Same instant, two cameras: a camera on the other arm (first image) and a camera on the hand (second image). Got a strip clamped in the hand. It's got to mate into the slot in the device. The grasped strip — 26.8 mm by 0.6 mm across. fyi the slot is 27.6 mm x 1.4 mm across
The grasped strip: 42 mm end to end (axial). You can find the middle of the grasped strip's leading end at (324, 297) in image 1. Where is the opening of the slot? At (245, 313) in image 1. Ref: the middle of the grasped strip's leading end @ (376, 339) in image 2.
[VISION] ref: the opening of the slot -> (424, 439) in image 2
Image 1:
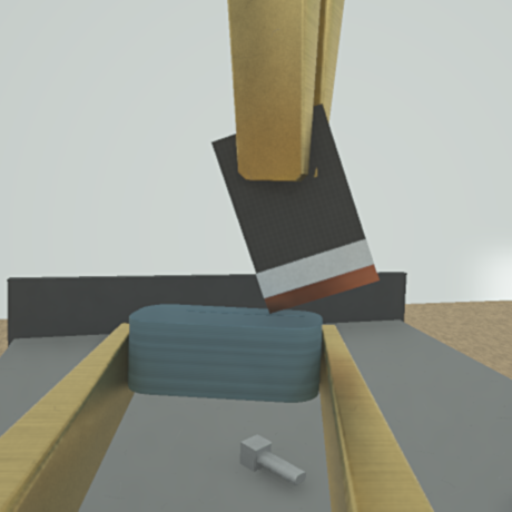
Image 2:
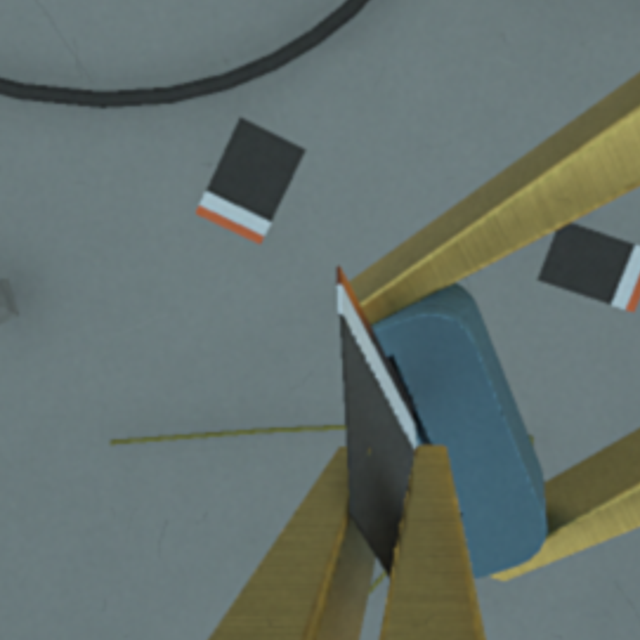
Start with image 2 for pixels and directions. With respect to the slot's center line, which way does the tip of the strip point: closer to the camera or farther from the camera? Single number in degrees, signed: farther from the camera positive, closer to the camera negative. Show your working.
Tip at (376, 339)
30 mm back along its center line: (391, 506)
If it were straight, that would be at (343, 439)
The difference has a component of 64.4 px farther from the camera
At about 8.0 px/mm, that's 64.4 / 8.0 = 8.0 mm
Its back end leans asin(8.0 / 30) = 15° that way, so its tip points closer to the camera
Answer: -15

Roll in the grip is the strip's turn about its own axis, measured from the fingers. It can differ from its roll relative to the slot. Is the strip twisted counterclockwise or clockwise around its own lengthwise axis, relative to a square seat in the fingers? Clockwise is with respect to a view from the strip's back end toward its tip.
counterclockwise

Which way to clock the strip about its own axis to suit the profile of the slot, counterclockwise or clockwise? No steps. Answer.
counterclockwise

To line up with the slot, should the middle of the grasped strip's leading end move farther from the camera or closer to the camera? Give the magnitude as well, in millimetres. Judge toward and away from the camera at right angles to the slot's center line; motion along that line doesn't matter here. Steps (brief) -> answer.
Image 2: tip at (376, 339), slot at (424, 439)
Image 1: tip at (324, 297), slot at (245, 313)
Let g be the gap along the axis, d the offset away from image 2's camera, and s the offset to the right in image 2
s ≈ -9.7 mm
In image 2 it looks -12.3 mm out along the axis: 0.45 g + 0.89 d + 0.06 s = -12.3
In image 1 it looks 3.9 mm out along the axis: 0.98 g + 0.15 d - 0.16 s = 3.9
Solving: g = 4.8 mm, d = -15.6 mm
Answer: farther, 15.6 mm

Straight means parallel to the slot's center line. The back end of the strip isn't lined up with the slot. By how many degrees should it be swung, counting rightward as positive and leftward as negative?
-13°

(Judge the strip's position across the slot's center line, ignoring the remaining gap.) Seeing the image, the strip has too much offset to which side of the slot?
The left

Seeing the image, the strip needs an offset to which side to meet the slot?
The right

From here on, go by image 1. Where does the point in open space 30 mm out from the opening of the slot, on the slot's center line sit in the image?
(249, 185)

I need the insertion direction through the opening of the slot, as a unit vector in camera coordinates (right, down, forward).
[-0.04, 1.00, 0.06]

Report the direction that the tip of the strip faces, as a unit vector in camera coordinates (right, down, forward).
[0.31, 0.95, 0.08]

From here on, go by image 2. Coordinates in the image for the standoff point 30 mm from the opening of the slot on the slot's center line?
(405, 553)

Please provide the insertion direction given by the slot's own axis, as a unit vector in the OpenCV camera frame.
[-0.04, -0.31, 0.95]

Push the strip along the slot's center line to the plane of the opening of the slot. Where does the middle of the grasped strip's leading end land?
(380, 327)

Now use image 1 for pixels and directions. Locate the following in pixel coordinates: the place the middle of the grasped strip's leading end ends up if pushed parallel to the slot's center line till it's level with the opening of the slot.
(323, 317)
